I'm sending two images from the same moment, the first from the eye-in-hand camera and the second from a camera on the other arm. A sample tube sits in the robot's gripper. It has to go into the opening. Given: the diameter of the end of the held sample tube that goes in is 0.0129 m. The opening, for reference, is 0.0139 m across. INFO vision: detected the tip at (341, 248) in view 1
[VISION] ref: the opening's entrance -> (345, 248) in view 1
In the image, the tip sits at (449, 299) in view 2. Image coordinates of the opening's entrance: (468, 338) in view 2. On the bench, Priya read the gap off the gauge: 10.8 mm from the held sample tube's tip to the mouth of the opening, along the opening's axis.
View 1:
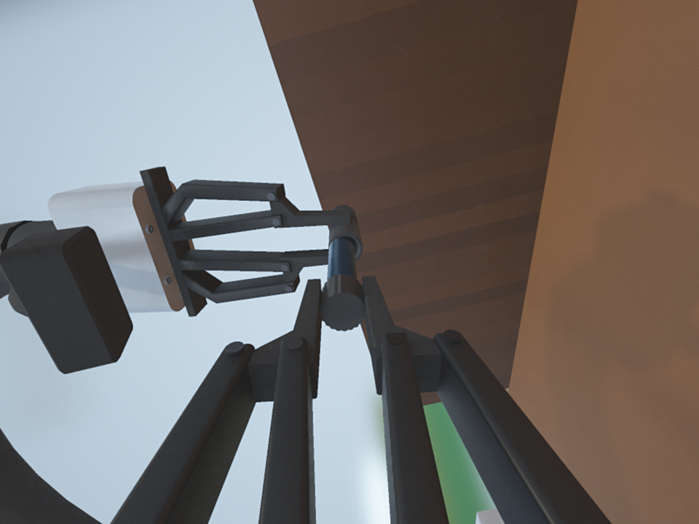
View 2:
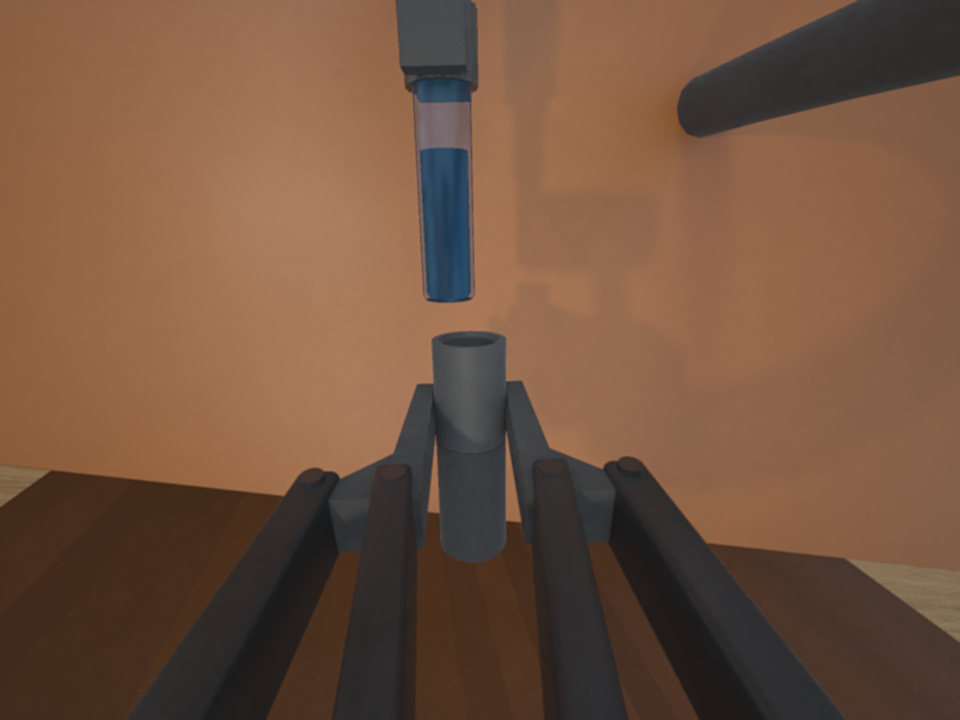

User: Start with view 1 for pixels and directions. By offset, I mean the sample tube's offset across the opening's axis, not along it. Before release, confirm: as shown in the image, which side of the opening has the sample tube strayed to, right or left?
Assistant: Left
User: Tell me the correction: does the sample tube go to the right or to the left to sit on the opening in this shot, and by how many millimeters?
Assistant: To the right, 2.3 millimeters
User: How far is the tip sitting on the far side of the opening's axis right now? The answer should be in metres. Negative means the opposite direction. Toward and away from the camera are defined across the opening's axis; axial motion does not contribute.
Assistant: -0.0046
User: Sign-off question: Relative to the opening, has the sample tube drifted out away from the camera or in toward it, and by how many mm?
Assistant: In toward the camera, 4.6 mm
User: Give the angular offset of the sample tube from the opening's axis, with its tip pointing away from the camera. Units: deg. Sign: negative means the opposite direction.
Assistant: 0
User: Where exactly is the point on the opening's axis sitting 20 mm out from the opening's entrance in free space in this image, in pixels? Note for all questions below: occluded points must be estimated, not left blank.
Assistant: (347, 263)
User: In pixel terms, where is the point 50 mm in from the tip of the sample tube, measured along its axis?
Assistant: (342, 297)
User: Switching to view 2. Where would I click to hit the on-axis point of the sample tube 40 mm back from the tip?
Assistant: (442, 119)
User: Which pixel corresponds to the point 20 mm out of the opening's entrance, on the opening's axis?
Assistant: (467, 260)
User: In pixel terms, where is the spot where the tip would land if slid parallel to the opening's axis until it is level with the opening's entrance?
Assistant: (450, 341)
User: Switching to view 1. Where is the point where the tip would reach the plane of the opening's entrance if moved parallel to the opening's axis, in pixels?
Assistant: (341, 241)
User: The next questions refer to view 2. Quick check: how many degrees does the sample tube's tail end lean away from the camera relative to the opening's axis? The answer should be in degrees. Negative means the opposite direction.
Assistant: -1
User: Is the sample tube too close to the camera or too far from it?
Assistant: Too close
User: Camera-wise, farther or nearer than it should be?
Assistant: Nearer
